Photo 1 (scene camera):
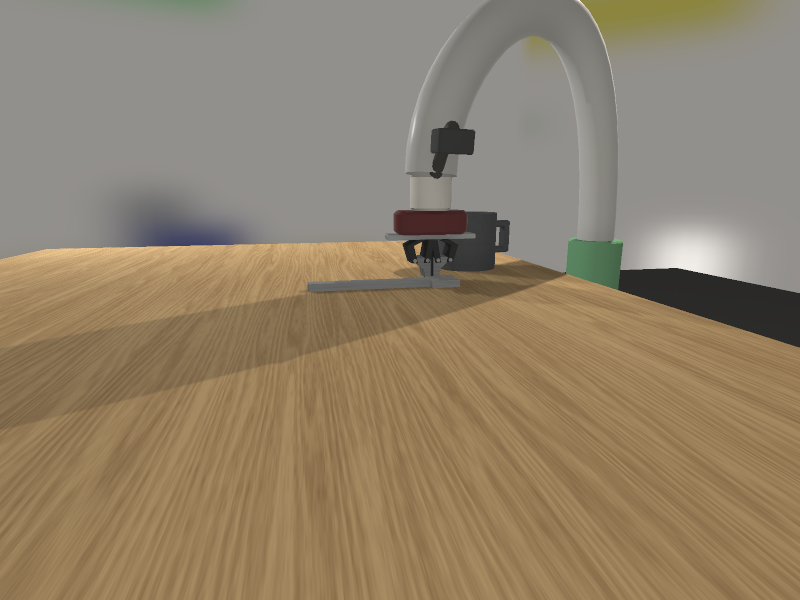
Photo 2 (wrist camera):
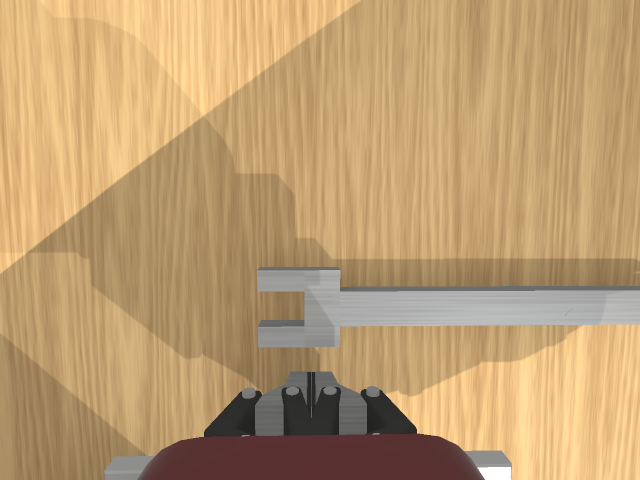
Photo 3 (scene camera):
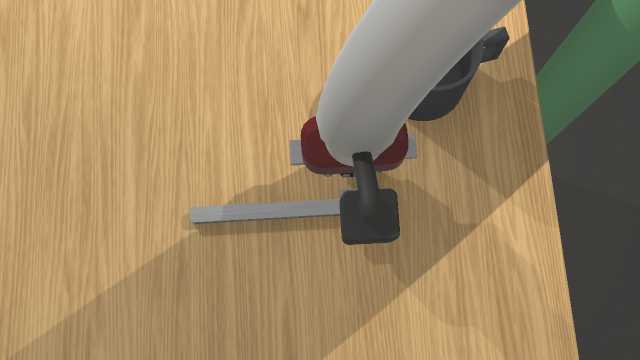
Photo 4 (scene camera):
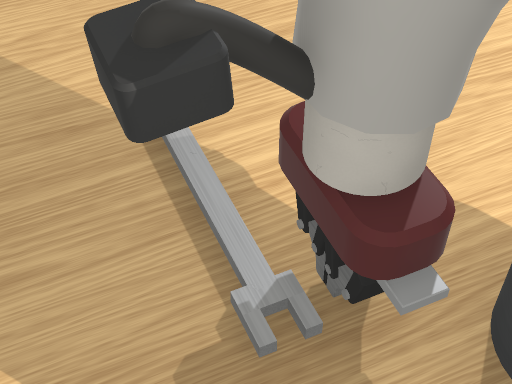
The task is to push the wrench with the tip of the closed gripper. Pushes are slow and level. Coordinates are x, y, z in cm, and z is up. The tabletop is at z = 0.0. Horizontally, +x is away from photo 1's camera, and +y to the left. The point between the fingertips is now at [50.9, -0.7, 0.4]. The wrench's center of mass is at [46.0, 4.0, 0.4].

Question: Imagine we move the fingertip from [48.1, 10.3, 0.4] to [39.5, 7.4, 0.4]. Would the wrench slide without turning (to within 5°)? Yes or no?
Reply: No
